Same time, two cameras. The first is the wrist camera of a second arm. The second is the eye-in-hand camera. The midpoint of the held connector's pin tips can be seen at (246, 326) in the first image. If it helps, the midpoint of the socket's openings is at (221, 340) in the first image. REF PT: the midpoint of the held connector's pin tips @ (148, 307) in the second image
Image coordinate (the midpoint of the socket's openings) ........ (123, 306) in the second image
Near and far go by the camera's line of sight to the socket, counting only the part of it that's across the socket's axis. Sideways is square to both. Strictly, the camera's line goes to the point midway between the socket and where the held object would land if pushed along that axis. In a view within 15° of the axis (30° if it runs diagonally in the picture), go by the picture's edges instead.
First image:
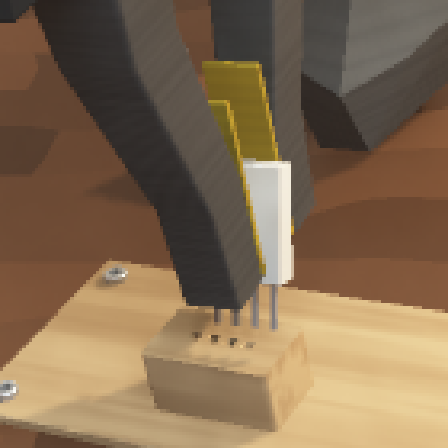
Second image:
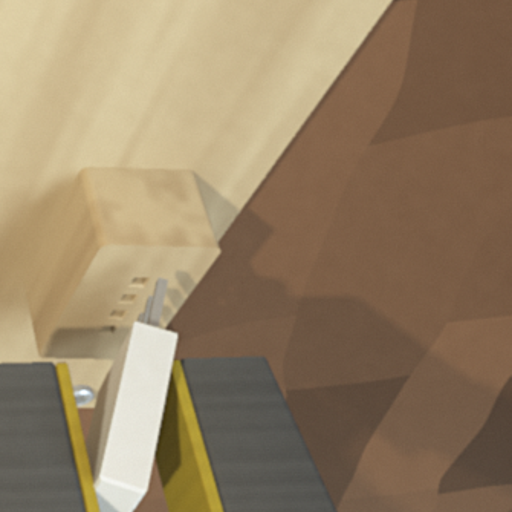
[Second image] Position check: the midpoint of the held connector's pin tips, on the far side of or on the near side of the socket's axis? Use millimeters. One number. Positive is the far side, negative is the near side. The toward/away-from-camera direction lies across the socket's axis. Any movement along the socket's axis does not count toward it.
-5.0

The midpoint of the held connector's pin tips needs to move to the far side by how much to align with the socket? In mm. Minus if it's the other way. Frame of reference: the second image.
5.0

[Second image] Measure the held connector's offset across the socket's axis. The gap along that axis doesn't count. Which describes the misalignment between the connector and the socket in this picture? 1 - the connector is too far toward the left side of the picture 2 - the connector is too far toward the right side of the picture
2

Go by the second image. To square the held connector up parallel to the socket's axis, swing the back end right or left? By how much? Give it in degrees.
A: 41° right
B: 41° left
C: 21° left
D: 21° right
D

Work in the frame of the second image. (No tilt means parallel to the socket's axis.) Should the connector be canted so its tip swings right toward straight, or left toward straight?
Left
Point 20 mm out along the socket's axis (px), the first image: (198, 240)
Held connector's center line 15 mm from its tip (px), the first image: (245, 236)
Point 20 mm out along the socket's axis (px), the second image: (162, 456)
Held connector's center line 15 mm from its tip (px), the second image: (124, 415)
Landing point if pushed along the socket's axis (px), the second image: (140, 280)
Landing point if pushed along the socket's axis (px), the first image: (250, 345)

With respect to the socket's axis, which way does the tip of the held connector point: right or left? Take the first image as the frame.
Left

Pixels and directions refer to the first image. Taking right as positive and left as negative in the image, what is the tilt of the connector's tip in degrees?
-12°
